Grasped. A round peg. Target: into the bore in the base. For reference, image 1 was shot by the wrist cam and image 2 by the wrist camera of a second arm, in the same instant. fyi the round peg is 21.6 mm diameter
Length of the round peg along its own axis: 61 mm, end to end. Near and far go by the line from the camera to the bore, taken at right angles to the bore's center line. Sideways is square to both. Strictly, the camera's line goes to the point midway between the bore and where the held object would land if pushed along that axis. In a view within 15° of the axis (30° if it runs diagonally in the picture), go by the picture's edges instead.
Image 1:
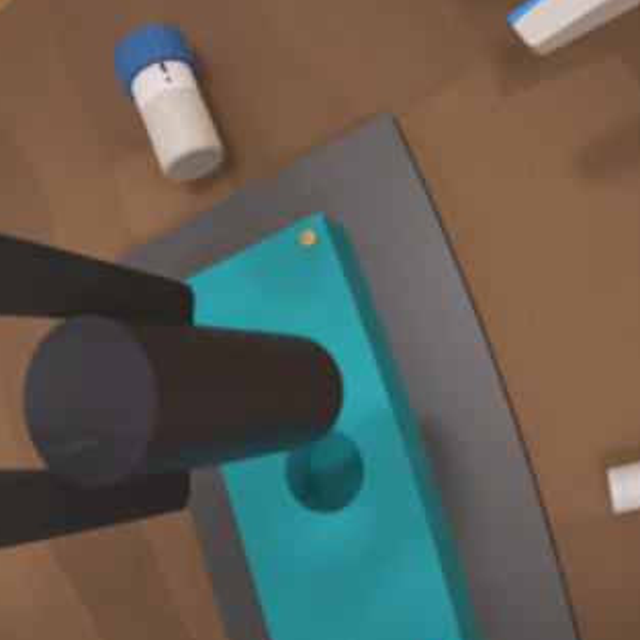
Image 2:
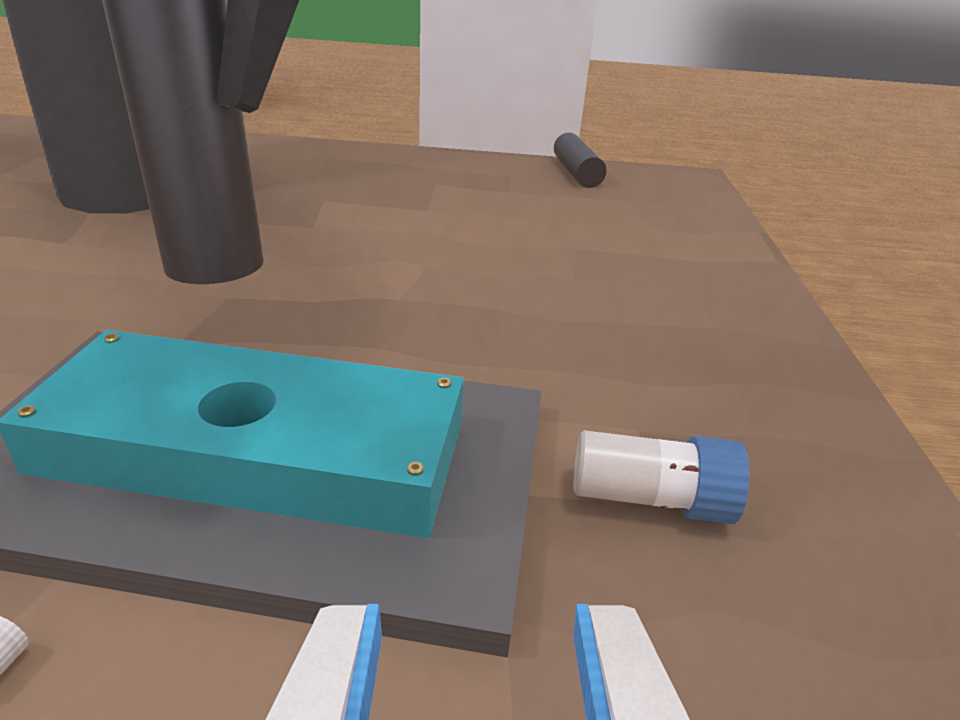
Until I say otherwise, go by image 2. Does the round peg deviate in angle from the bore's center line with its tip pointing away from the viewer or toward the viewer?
Toward
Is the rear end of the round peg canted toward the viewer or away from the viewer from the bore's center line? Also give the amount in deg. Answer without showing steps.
2.4 deg away
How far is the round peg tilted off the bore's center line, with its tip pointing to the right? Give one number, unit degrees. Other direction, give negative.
0.5
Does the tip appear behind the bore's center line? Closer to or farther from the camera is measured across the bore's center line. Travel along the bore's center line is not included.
No
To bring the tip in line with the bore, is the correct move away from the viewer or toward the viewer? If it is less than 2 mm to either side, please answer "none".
Away
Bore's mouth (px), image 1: [323, 470]
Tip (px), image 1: [291, 392]
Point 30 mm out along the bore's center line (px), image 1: [276, 479]
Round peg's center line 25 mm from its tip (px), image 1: [226, 395]
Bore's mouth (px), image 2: [237, 403]
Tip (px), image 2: [214, 264]
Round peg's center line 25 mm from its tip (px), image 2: [194, 153]
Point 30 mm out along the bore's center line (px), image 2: [222, 317]
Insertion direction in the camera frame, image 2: [-0.06, 0.83, 0.55]
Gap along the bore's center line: 58.0 mm
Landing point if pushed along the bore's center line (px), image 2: [248, 455]
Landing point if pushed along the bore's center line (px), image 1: [380, 396]
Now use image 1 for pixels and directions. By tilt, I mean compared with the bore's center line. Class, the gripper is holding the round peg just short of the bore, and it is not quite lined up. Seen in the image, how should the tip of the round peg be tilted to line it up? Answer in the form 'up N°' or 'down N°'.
down 2.1°
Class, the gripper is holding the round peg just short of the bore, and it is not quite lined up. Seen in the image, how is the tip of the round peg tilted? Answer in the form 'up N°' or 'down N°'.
up 2.1°
